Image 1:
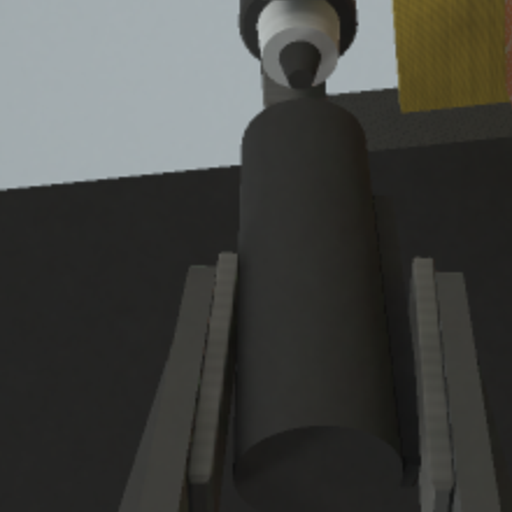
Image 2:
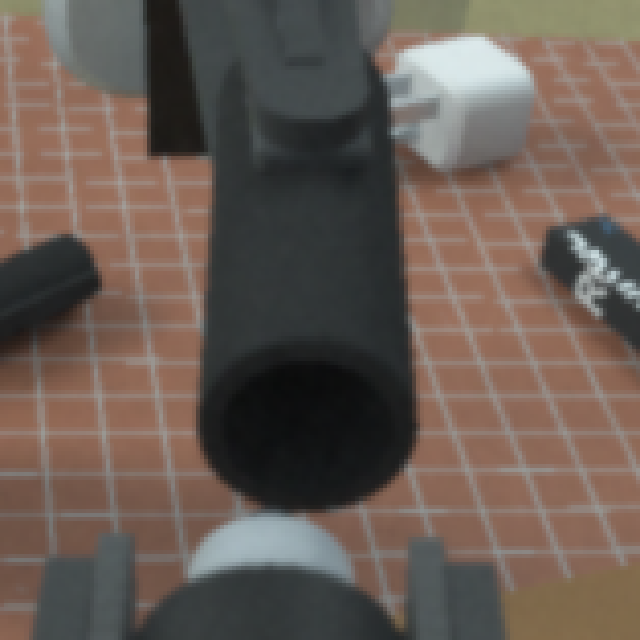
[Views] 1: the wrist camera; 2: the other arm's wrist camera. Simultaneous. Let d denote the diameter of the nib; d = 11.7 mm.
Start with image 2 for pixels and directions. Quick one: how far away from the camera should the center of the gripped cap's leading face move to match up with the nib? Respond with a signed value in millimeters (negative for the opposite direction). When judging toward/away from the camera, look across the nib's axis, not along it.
0
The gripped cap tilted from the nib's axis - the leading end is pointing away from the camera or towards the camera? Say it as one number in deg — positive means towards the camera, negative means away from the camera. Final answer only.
0.0
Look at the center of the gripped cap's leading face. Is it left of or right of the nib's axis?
right
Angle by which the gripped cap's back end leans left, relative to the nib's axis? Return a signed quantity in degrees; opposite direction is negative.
0.0
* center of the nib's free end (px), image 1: [300, 79]
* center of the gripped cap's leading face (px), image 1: [303, 145]
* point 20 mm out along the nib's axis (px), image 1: [305, 182]
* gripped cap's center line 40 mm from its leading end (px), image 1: [315, 412]
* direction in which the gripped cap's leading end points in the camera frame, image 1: [-0.04, -0.61, 0.79]
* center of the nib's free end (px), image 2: [271, 527]
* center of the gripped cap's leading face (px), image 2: [307, 430]
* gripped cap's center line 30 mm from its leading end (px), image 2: [305, 206]
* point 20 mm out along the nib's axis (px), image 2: [274, 348]
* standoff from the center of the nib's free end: 10 mm
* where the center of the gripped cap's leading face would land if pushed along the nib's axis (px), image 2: [308, 529]
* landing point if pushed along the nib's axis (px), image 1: [301, 94]
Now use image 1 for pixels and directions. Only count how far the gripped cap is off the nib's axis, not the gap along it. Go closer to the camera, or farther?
Closer.
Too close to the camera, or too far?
Too far.
